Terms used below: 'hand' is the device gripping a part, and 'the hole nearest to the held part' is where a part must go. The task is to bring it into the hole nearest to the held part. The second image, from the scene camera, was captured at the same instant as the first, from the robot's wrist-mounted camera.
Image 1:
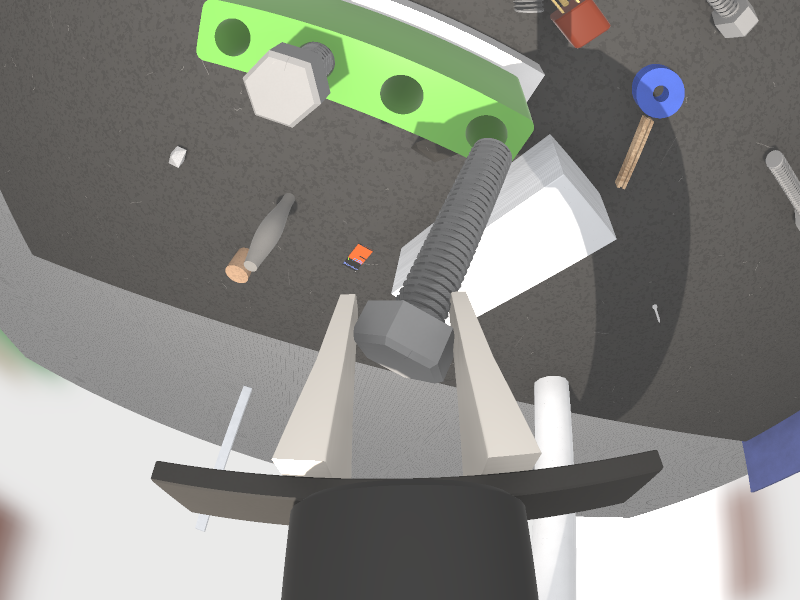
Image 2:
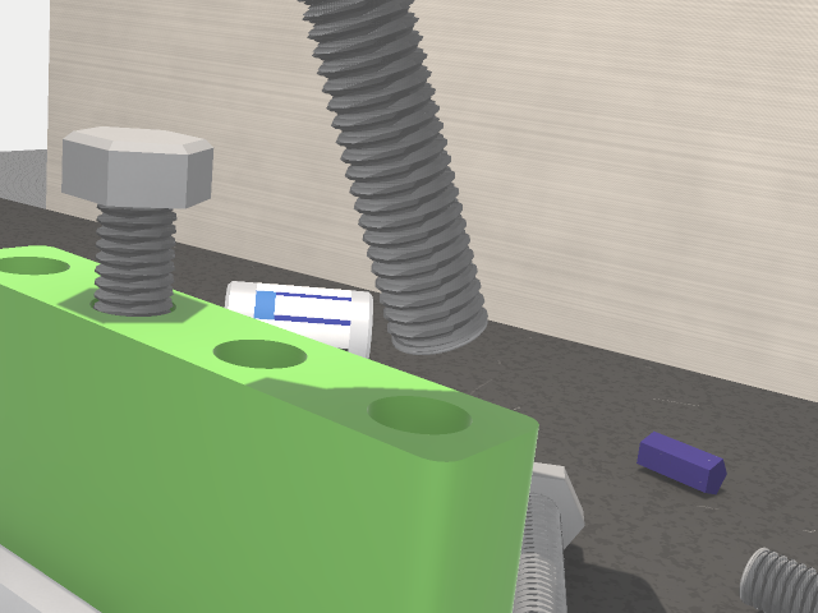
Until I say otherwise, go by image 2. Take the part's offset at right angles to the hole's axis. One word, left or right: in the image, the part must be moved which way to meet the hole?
left
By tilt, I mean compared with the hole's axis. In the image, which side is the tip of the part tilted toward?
Right
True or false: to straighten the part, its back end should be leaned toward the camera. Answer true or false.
false
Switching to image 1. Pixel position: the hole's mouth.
(486, 134)
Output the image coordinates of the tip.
(492, 153)
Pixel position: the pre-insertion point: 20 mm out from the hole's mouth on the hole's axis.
(487, 152)
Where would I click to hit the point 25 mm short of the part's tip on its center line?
(476, 188)
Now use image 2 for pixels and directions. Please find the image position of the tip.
(440, 332)
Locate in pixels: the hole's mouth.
(419, 414)
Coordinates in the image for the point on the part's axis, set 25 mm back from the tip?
(410, 214)
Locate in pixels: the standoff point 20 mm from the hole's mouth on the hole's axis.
(430, 319)
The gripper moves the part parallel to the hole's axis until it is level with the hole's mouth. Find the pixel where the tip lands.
(430, 418)
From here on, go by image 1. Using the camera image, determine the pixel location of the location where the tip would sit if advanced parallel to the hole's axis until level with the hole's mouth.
(491, 136)
